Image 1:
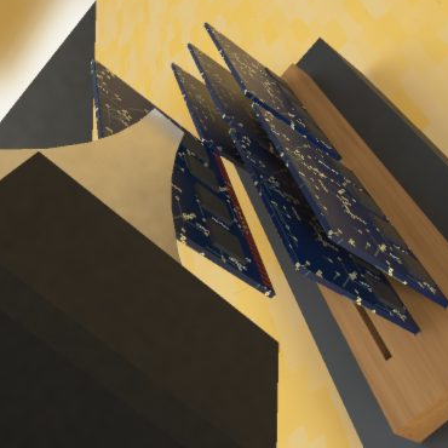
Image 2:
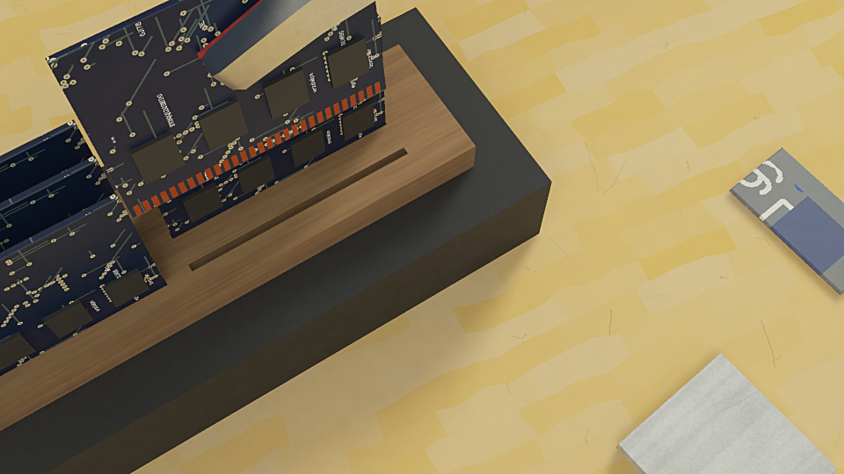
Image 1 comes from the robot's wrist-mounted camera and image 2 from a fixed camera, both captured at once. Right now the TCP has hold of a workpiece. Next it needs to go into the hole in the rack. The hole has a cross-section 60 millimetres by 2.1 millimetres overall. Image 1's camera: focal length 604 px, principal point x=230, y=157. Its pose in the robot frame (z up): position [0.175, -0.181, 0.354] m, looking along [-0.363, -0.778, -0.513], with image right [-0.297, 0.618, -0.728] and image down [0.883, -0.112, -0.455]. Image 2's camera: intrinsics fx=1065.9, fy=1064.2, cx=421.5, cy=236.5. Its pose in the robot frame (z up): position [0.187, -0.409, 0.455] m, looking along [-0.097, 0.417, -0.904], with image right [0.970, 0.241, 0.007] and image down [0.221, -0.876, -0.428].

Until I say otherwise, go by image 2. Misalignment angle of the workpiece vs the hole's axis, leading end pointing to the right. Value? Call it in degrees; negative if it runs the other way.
2

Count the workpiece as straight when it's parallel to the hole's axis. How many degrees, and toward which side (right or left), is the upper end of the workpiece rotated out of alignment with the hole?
2° to the left

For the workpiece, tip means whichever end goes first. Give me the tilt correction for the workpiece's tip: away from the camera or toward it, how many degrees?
Away from the camera, 5°

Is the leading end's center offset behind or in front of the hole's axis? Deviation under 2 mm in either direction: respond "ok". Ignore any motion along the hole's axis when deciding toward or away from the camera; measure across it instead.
in front

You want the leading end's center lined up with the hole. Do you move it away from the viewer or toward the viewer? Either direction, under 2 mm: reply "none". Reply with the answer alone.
away

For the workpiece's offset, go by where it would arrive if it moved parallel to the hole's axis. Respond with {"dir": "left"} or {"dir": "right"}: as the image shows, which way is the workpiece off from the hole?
{"dir": "left"}

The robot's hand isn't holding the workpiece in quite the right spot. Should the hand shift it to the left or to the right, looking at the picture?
It should shift it to the right.

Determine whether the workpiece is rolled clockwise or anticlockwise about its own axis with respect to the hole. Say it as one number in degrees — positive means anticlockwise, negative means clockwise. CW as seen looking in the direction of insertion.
-1
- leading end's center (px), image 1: x=242, y=217
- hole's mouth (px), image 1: x=342, y=276
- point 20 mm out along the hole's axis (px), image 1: x=296, y=250
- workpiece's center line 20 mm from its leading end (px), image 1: x=190, y=179
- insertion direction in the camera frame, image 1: [0.73, 0.45, 0.51]
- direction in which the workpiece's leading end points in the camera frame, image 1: [0.67, 0.52, 0.53]
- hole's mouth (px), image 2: x=300, y=207
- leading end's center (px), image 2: x=262, y=150
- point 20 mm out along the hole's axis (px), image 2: x=292, y=167
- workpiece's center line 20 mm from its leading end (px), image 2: x=243, y=91
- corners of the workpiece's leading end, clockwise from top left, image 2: x=134, y=211, x=378, y=86, x=382, y=91, x=138, y=217
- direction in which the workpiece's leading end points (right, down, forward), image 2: [0.05, 0.49, 0.87]
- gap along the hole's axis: 36 mm
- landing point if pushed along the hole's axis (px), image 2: x=281, y=226
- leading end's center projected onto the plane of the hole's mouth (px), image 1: x=329, y=266

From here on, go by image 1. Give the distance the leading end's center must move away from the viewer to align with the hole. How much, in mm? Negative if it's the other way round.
-7

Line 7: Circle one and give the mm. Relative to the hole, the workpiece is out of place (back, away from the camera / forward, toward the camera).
Back, away from the camera, 7 mm

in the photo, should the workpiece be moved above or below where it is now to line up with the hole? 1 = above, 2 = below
2
